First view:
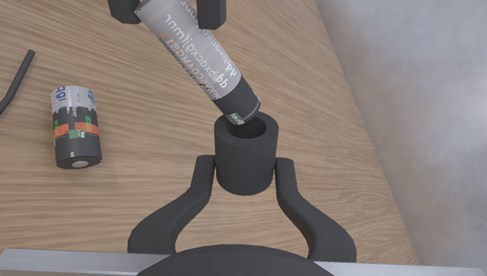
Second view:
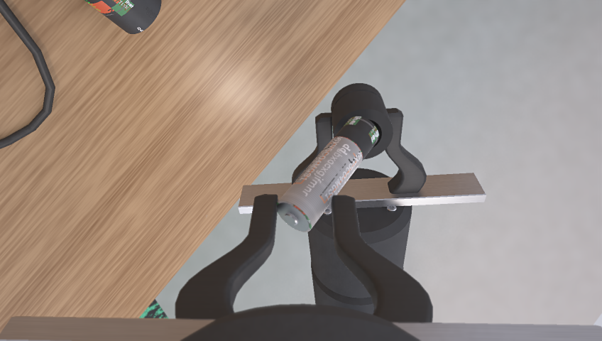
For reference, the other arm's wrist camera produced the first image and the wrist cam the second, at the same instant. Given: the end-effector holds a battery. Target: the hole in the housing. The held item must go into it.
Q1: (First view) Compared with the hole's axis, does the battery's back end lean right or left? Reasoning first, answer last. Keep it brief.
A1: Tip at (245, 111)
30 mm back along its center line: (196, 50)
If it were straight, that would be at (248, 32)
The difference has a component of 50.7 px left
At about 3.07 px/mm, that's 50.7 / 3.07 = 16.5 mm
Its back end leans asin(16.5 / 30) = 33° that way, so its tip points right
=> Left
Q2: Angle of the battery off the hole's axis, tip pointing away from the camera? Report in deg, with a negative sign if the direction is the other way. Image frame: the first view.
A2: 8
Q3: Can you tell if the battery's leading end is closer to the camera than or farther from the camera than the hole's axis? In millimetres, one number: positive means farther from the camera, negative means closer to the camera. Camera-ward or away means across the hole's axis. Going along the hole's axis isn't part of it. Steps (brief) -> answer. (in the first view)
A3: The first view: tip at (245, 111), hole at (246, 126)
The second view: tip at (362, 130), hole at (363, 135)
Let g be the gap along the axis, d the offset away from the first view's camera, and s the offset to the right in the first view
s ≈ -0.6 mm
In the first view it looks 5.9 mm out along the axis: 0.82 g + 0.57 d = 5.9
In the second view it looks -1.9 mm out along the axis: 0.54 g - 0.83 d + 0.16 s = -1.9
Solving: g = 3.9 mm, d = 4.7 mm
=> 4.7
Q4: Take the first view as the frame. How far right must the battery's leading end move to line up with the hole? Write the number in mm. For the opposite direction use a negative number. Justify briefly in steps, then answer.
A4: Tip at (245, 111), hole at (246, 126)
Gap along the axis ≈ 3.9 mm
Pushed straight in, it lands at (245, 119)
Its miss has a component of 1.6 px left
Scale that way ≈ 2.56 px/mm
Offset = 1.6 / 2.56 = 0.6 mm
=> 0.6
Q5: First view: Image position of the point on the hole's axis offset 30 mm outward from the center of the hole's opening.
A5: (249, 49)
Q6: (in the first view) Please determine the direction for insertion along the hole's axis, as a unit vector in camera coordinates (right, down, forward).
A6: [-0.03, 0.79, 0.61]
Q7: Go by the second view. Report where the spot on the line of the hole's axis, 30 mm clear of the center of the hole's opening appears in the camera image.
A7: (373, 180)
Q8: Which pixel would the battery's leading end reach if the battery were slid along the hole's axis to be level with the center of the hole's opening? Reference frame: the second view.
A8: (361, 125)
